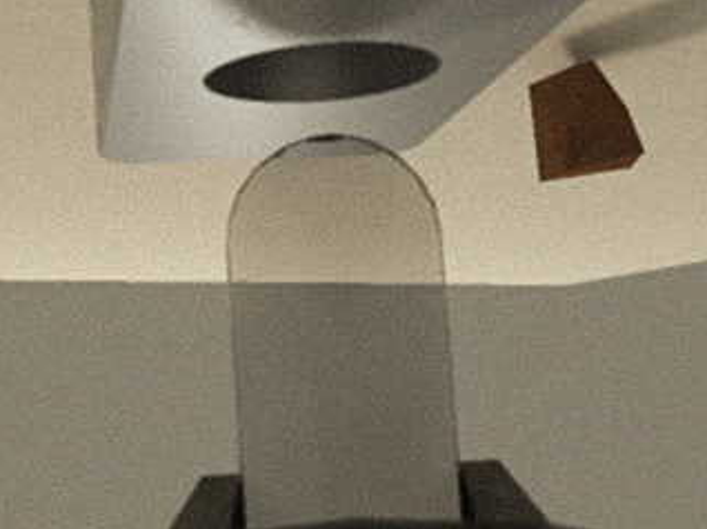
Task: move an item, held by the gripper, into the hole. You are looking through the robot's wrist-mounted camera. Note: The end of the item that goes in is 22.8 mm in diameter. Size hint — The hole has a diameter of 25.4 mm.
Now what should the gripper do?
It's lined up and straight, so push it straight in.
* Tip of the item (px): [325, 138]
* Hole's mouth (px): [321, 74]
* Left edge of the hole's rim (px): [203, 84]
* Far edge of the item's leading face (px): [326, 142]
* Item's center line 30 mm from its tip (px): [345, 422]
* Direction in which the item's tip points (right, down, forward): [-0.06, -0.99, 0.09]
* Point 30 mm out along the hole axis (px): [340, 355]
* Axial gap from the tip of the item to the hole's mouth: 7.0 mm
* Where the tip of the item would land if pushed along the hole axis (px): [321, 73]
